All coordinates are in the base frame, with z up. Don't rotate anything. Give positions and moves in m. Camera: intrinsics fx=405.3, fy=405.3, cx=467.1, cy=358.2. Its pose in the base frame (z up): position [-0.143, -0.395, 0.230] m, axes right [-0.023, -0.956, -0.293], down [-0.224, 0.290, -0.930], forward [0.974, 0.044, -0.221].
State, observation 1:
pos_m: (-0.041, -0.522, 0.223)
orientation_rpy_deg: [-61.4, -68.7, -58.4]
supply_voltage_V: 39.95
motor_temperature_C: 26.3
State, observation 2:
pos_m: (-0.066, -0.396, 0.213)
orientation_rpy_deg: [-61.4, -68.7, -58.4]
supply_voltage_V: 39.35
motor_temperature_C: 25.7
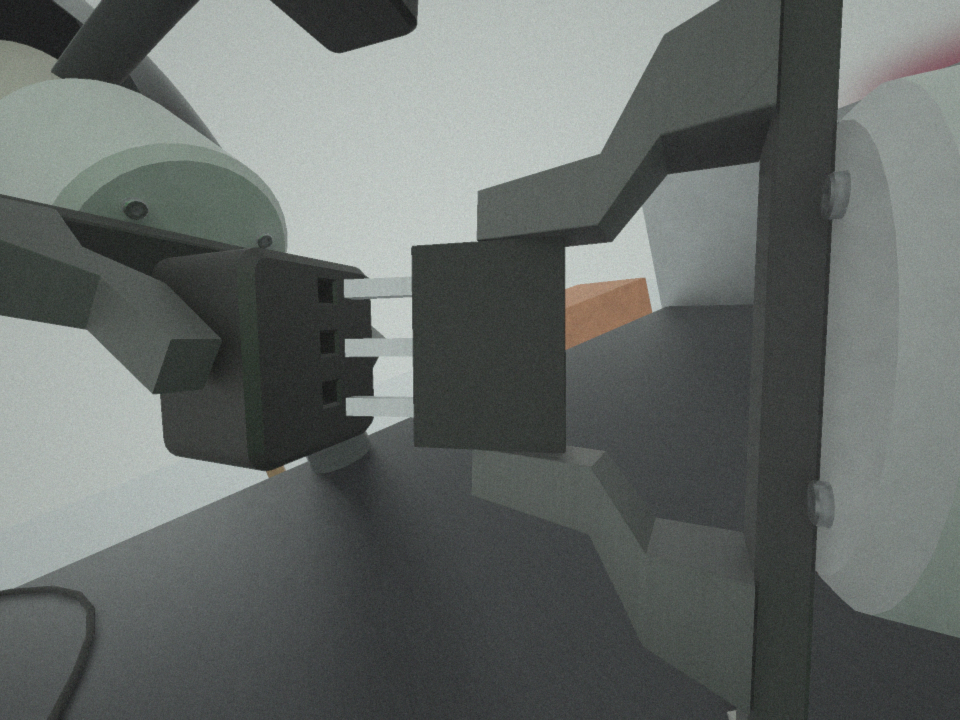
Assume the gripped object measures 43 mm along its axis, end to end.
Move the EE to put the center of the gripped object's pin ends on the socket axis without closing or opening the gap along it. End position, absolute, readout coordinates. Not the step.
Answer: (-0.059, -0.399, 0.212)
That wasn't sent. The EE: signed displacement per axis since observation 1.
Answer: (-0.025, 0.126, -0.010)
